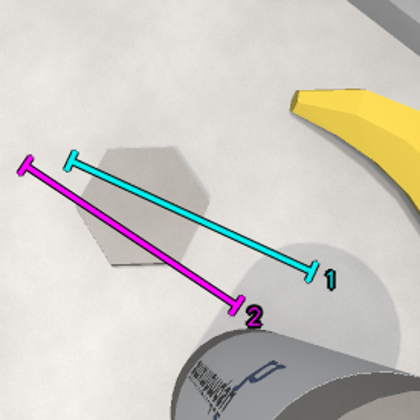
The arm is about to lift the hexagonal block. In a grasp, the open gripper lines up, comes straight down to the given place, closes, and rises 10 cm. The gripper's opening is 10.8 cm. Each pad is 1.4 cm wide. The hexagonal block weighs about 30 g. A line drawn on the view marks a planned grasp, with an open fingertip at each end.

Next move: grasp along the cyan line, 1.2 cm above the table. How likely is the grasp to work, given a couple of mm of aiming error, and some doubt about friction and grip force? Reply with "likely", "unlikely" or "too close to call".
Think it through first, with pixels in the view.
Open fingertips: [70, 160] and [311, 271]
Way in: clear.
The fingers overlap it by 0.6 cm from their tips.
Width at the pads: 4.6 cm
Once gripped, the pads press on it head-on.
Weight: about 30 g
Center of mass: [141, 208], 0.5 cm horizontally from the middle of where it's gripped
The pads can hold that.
Answer: likely
